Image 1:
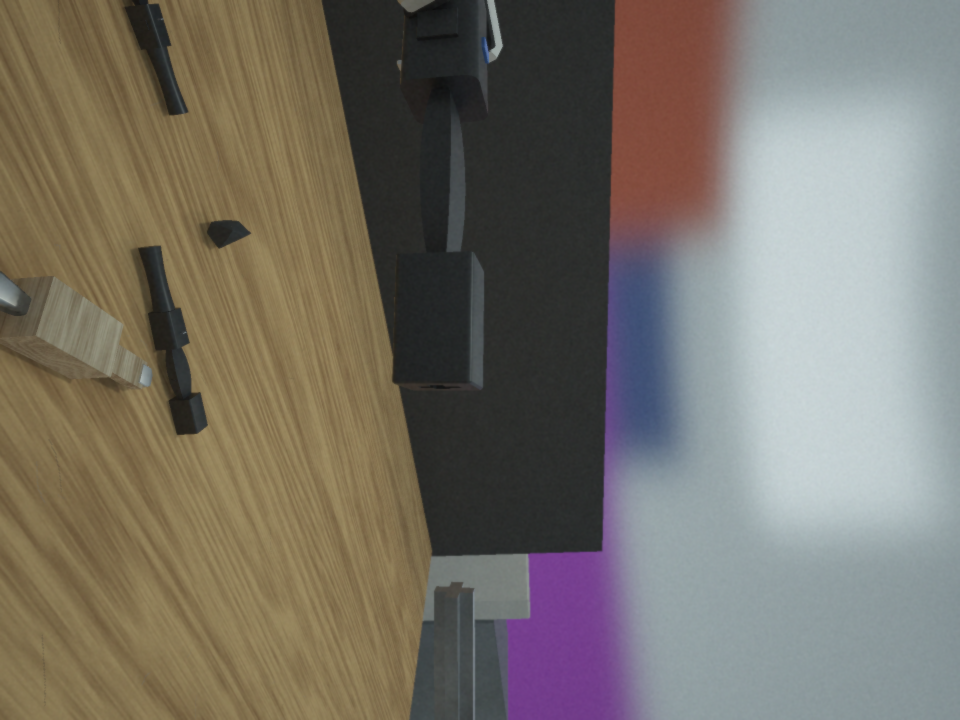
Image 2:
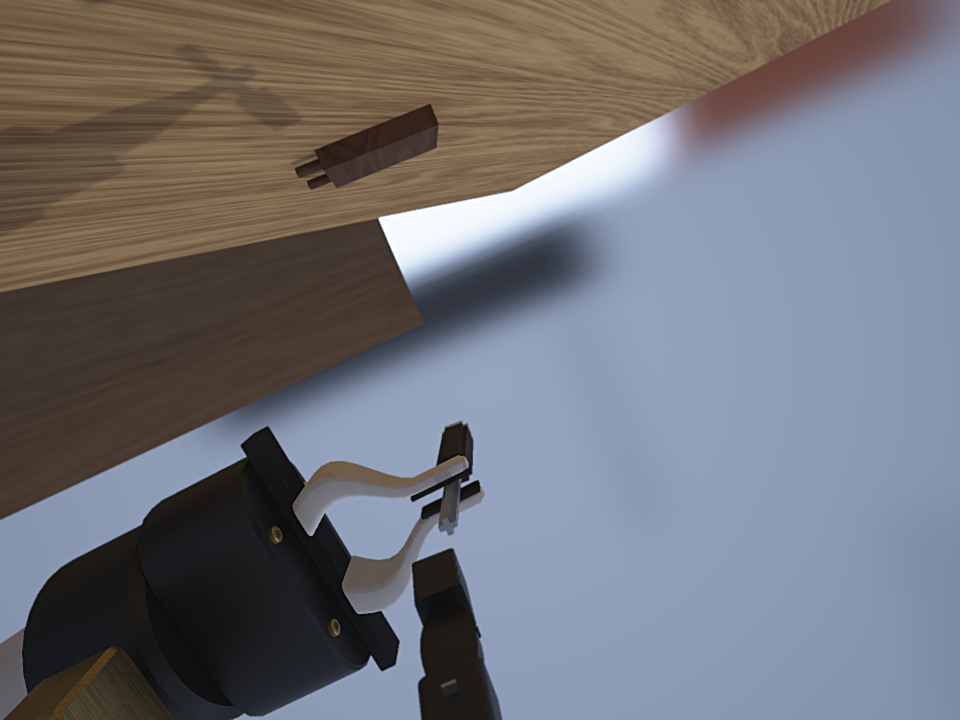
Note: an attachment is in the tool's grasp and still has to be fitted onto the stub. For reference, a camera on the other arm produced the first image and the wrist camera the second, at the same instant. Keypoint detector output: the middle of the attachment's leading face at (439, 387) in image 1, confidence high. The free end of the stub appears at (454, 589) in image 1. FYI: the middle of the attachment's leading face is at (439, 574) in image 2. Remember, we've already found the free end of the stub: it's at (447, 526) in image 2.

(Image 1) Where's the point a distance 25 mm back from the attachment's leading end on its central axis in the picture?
(443, 205)

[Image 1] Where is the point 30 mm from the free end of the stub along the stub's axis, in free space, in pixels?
(453, 361)

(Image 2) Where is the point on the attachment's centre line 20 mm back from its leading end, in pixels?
(447, 623)

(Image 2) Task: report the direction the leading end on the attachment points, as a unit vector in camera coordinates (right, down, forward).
[-0.15, -0.14, 0.98]

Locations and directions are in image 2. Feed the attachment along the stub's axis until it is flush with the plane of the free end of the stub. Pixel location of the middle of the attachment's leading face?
(445, 520)

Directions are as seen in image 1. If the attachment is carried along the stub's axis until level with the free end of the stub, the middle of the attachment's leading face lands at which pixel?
(440, 588)

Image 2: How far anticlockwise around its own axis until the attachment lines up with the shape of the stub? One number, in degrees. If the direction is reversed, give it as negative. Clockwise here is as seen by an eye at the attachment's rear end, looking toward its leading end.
2

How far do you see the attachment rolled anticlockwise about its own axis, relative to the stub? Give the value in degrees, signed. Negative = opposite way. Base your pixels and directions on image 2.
-2

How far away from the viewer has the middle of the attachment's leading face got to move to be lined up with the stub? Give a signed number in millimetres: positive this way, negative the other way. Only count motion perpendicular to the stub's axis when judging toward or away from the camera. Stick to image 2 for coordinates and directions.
1.8

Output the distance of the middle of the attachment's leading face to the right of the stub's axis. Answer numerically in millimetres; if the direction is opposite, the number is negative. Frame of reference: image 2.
-0.7

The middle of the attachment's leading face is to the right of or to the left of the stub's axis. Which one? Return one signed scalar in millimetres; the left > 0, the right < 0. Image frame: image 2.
0.7

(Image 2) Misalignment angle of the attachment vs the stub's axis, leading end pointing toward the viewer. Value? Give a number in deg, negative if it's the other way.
-4

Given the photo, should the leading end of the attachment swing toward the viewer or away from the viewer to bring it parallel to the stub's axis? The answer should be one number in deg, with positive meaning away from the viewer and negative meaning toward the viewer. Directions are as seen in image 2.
-4

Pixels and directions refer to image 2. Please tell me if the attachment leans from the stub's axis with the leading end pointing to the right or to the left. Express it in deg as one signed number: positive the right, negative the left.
-8

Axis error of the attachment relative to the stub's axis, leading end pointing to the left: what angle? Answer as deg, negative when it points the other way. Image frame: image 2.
8

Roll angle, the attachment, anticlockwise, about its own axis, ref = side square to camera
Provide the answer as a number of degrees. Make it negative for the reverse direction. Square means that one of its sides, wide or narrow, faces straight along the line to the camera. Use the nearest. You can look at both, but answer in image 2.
11

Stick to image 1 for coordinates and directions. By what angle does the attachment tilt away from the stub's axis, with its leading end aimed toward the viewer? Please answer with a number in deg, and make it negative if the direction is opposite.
9

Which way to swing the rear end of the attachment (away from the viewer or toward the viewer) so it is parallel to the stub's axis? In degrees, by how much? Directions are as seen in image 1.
9° toward
